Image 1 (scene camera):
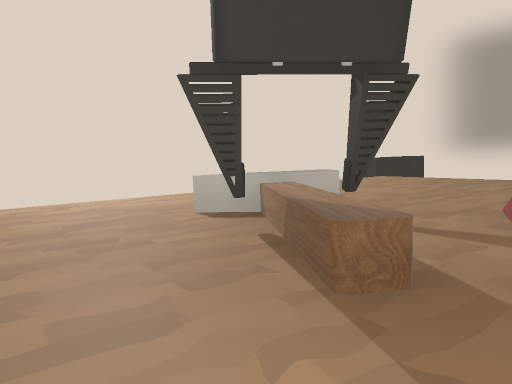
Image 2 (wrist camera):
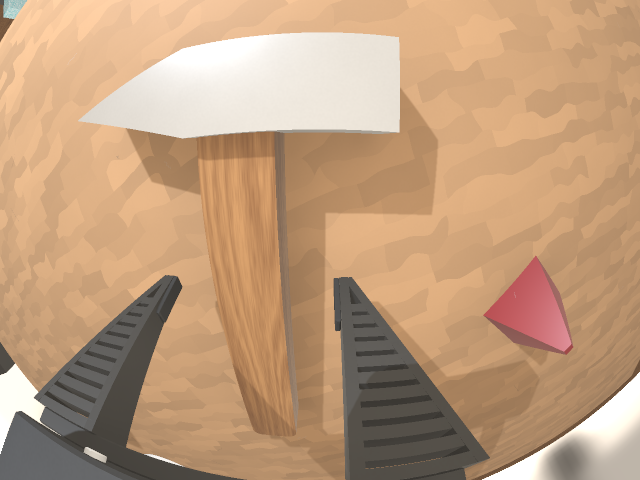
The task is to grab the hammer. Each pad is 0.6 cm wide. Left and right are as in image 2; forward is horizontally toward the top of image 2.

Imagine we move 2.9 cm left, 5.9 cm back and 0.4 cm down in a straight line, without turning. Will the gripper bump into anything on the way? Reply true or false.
true
